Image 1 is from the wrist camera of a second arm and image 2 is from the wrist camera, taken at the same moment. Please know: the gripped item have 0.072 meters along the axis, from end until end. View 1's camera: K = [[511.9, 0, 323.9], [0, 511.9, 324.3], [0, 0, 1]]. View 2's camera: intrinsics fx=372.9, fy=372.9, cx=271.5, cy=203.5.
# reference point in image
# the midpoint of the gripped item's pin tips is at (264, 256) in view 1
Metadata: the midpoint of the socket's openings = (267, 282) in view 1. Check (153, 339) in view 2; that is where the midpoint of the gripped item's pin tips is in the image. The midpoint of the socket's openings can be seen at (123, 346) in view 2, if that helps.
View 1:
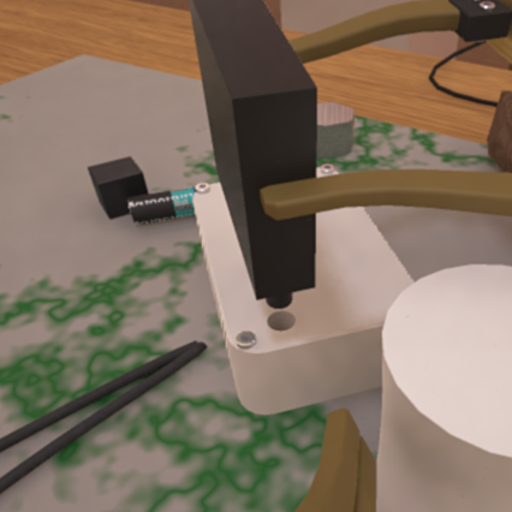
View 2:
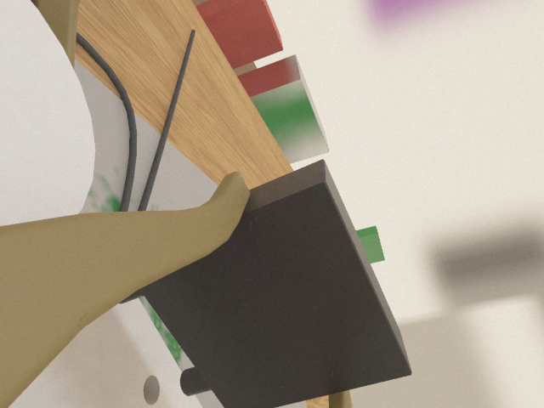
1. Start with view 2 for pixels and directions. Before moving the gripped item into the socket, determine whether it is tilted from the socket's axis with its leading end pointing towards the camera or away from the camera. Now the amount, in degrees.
3 degrees away
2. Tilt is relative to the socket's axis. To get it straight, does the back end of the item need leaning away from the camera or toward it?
Away from the camera
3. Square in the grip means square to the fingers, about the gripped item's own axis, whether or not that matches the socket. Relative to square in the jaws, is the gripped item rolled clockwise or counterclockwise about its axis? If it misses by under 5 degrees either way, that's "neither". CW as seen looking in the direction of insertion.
neither
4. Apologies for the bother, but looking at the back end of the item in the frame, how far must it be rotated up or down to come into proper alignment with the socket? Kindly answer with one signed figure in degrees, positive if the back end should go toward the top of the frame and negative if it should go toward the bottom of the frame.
-5°
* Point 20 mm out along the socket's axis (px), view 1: (262, 235)
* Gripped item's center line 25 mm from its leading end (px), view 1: (258, 196)
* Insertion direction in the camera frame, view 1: [0.00, 0.71, 0.70]
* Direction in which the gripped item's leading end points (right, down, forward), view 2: [-0.89, 0.36, 0.27]
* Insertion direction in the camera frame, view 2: [-0.94, 0.26, 0.24]
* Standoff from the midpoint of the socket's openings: 11.6 mm
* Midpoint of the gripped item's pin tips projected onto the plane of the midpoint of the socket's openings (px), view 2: (123, 345)
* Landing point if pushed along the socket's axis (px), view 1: (266, 282)
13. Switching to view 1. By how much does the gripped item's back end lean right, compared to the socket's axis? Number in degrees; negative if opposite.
0
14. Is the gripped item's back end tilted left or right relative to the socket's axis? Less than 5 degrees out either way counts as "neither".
neither
